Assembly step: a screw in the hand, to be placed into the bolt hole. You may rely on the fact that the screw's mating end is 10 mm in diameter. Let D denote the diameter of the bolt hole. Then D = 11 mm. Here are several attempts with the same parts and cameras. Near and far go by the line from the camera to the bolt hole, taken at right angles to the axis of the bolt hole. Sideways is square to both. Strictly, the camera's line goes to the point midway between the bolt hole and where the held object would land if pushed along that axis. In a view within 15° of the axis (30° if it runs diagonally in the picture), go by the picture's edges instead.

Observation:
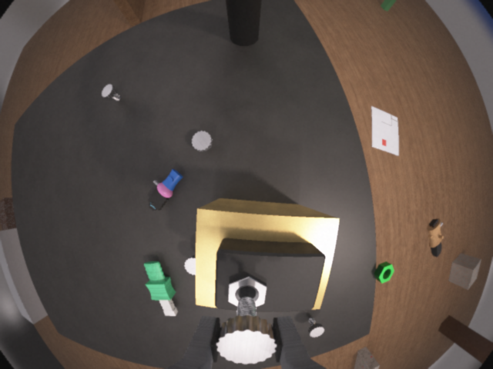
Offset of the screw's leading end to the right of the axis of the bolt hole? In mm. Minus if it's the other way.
-0.3

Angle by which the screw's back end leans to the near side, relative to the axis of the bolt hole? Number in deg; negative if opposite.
0

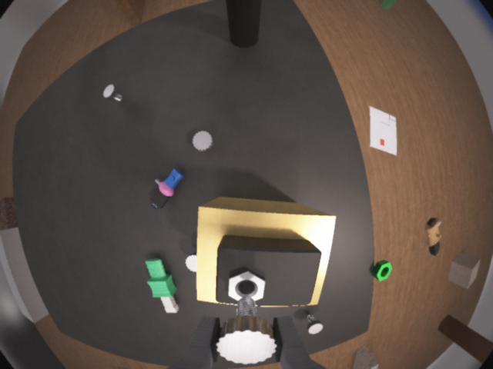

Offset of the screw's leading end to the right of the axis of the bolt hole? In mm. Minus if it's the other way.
0.0

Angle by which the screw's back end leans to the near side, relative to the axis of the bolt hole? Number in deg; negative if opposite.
0

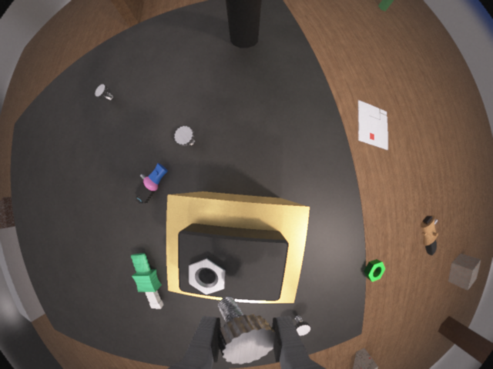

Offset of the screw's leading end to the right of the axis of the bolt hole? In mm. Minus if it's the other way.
15.2

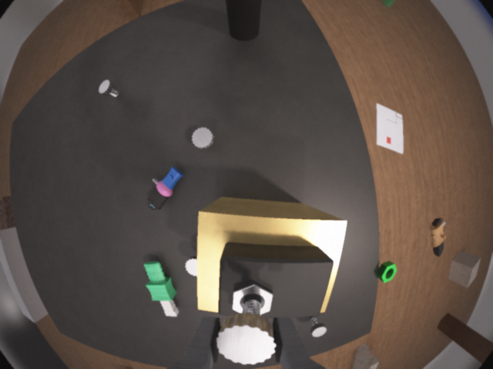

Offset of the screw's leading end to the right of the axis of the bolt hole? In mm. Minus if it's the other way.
0.0

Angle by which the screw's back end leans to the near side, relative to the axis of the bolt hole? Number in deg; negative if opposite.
8

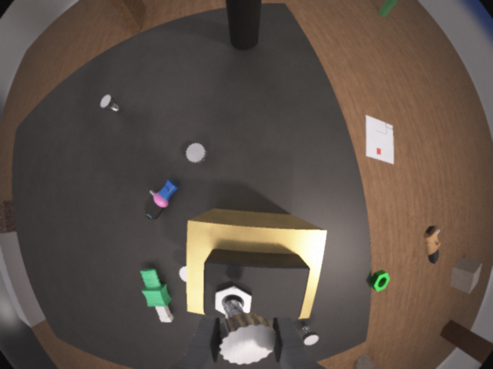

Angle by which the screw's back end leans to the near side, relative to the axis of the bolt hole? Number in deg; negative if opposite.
6

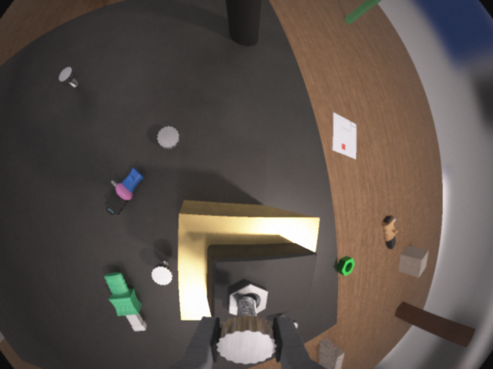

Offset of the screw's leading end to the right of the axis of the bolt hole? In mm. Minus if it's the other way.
-1.2

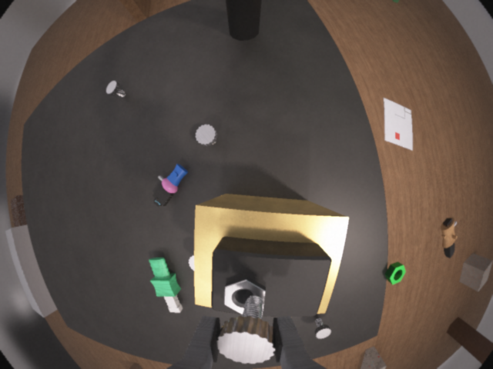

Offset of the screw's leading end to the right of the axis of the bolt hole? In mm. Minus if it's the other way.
6.0

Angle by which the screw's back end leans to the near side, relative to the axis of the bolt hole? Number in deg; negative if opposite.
-2

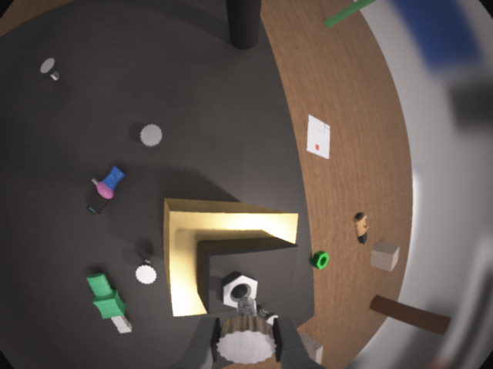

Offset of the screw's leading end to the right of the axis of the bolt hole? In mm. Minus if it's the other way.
-1.6

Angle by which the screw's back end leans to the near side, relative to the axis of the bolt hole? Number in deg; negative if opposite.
15
